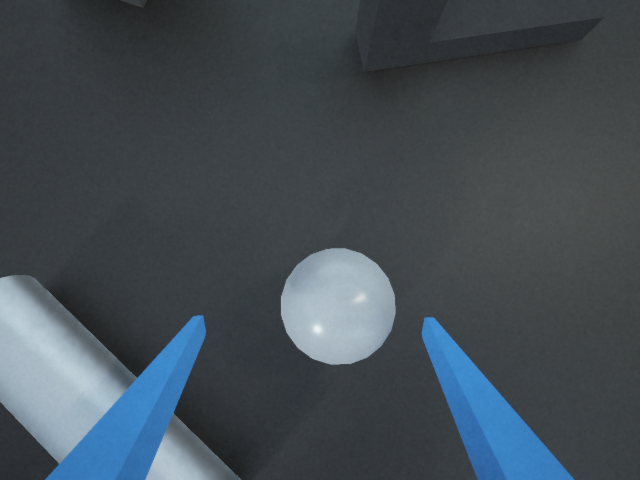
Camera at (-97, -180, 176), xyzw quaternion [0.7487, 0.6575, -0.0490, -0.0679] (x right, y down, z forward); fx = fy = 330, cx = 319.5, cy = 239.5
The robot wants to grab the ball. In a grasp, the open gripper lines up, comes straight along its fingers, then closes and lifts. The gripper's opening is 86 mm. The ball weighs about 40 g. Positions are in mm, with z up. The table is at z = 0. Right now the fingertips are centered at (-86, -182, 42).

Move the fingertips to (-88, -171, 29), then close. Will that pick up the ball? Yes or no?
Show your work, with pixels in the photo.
Open fingertips: (239, 314) and (436, 315)
Their height above the table: 29 mm
Way in: clear.
The fingers overlap it by 20 mm from their tips.
Width at the pads: 49 mm
Once gripped, the pads press on it about 15° from head-on.
Weight: about 40 g
Center of mass: (337, 304)
The pads can hold that.
Answer: Yes
